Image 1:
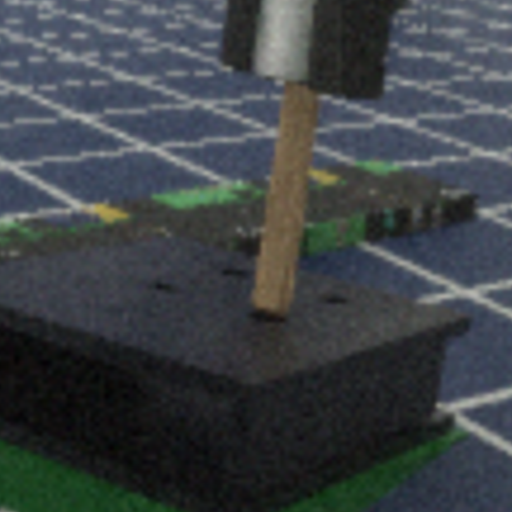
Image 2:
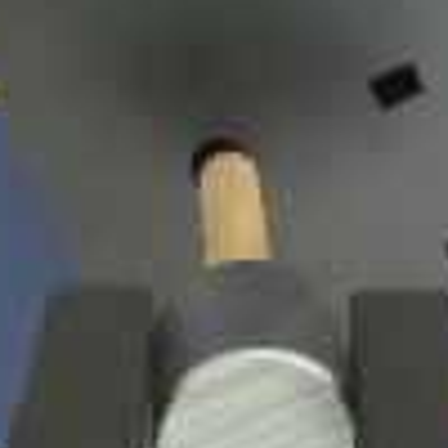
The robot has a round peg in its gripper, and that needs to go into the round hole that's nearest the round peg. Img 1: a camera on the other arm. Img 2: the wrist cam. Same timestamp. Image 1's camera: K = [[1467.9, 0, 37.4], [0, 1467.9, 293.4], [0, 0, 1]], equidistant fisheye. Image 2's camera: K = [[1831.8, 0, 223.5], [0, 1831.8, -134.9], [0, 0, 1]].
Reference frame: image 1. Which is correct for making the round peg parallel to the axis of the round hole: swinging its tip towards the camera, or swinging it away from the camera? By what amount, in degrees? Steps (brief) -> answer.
If it were straight, the round peg would be seen about 76° from end-on
It's seen about 81° from end-on
Its rear end leans 81 - 76 = 5° away from the camera, so its tip points towards the camera
So: Away, 5 degrees
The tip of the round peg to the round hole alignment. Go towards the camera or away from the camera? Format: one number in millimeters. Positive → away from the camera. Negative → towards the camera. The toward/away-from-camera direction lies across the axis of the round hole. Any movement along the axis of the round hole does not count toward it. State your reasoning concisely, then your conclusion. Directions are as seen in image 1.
Image 1: tip at (269, 312), round hole at (268, 316)
Image 2: tip at (228, 175), round hole at (219, 166)
Let g be the gap along the axis, d the offset away from image 1's camera, and s the offset to the right in image 1
s ≈ 0.2 mm
In image 1 it looks 0.6 mm out along the axis: 0.97 g + 0.24 d = 0.6
In image 2 it looks 1.0 mm across the axis (right is positive): 0.87 d - 0.49 s = 1.0
Solving: g = 0.3 mm, d = 1.3 mm
So: -1.3
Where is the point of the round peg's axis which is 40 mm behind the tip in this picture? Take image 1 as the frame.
(309, 42)
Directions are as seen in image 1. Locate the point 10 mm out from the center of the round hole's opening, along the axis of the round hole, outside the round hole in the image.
(276, 250)
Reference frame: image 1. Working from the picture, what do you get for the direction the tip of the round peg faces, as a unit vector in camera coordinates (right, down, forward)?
[-0.13, 0.98, 0.17]
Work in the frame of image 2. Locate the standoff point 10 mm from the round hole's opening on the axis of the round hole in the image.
(216, 201)
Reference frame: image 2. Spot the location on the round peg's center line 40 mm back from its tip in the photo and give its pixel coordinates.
(250, 381)
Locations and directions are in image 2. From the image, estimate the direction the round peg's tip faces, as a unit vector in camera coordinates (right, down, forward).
[-0.04, -0.24, 0.97]
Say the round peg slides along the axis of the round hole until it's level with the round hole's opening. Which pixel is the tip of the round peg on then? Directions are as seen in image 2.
(228, 174)
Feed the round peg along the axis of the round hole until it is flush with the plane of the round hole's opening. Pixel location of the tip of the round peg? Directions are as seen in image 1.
(269, 314)
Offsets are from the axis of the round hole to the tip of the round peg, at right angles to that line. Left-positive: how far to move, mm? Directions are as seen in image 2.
1.0 mm
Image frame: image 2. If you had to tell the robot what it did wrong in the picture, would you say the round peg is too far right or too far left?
I'd say it's too far right.
